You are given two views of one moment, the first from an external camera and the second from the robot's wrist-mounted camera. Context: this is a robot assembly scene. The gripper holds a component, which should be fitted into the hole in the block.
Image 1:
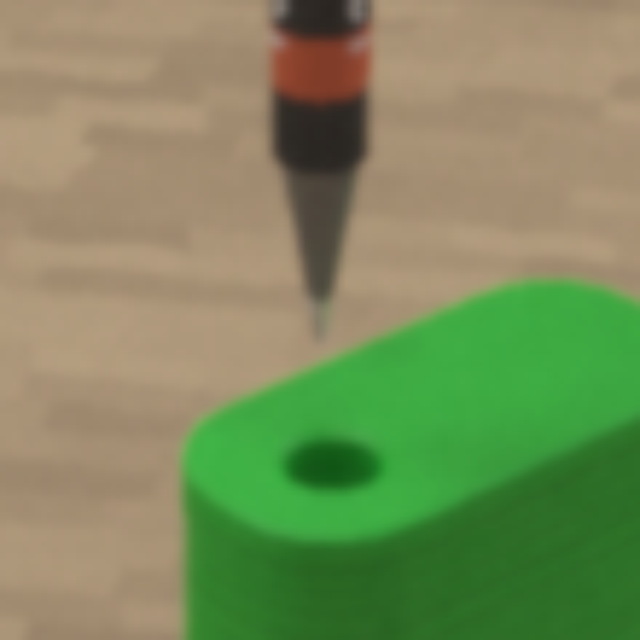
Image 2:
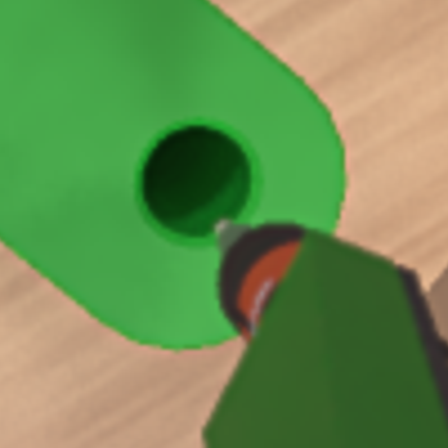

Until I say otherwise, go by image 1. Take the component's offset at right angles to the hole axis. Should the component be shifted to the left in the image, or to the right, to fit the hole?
It should be shifted to the right.
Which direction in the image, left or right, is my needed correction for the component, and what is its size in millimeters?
Right, 1 mm
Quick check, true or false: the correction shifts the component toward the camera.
True
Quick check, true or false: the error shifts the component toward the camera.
False
